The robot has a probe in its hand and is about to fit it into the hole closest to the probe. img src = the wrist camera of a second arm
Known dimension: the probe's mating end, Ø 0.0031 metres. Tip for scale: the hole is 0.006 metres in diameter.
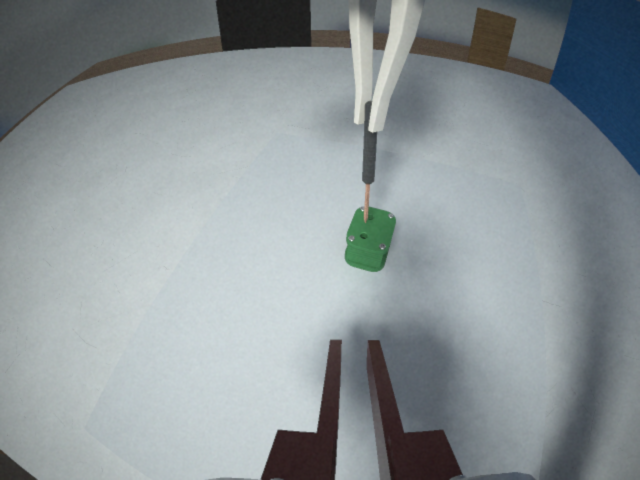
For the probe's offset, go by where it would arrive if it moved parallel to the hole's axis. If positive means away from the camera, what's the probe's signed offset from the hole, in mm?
-3 mm

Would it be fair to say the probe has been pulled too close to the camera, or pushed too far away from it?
pulled

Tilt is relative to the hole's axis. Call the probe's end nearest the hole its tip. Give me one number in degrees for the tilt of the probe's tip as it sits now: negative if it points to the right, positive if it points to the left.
-4°

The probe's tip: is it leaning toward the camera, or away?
toward

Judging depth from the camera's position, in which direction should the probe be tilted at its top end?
Toward the camera's position
